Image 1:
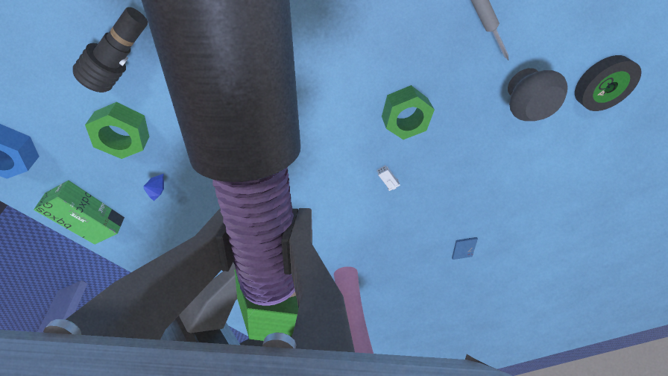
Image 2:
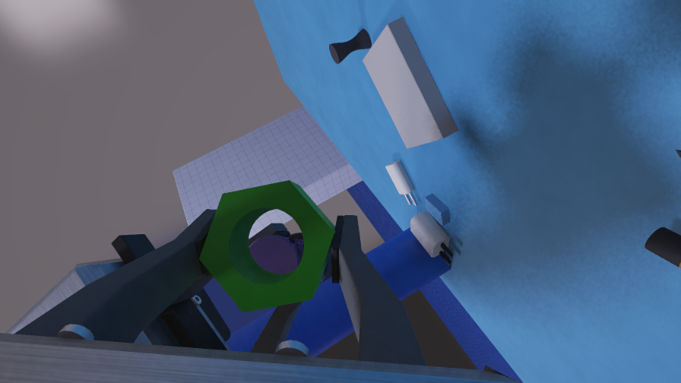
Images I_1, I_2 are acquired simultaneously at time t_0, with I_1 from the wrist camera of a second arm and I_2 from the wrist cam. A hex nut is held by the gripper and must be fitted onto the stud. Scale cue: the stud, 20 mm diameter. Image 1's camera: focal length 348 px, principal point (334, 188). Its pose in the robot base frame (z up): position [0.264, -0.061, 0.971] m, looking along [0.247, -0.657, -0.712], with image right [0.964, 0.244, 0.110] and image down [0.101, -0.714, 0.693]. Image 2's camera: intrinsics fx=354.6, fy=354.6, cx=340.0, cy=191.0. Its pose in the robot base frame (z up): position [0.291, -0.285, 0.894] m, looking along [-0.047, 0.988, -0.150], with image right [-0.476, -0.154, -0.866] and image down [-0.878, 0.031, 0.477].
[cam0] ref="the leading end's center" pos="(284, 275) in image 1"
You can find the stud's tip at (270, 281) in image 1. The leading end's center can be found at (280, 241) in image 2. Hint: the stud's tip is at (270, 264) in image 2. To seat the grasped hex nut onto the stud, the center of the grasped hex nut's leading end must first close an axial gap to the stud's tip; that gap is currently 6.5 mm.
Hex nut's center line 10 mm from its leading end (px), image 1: (284, 293)
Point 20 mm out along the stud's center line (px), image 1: (277, 316)
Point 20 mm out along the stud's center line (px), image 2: (249, 266)
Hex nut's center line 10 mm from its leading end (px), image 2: (272, 243)
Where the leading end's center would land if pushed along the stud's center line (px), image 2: (285, 241)
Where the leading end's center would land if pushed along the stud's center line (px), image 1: (282, 263)
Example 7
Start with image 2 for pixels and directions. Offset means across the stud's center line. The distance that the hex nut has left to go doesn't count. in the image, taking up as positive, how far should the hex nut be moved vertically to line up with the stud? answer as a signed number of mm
-7.3 mm
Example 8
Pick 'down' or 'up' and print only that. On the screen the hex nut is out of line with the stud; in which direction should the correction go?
down
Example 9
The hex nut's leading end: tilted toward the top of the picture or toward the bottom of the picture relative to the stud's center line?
Up
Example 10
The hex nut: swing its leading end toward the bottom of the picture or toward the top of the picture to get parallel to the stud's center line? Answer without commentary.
Down
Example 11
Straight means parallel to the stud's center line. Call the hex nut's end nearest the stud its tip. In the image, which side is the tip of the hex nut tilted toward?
Left
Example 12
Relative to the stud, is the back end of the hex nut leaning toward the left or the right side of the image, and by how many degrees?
Toward the right side, 2 degrees
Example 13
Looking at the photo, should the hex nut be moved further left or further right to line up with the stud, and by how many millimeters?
Further left, 4.8 mm
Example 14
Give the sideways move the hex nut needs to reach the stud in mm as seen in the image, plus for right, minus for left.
-4.8 mm
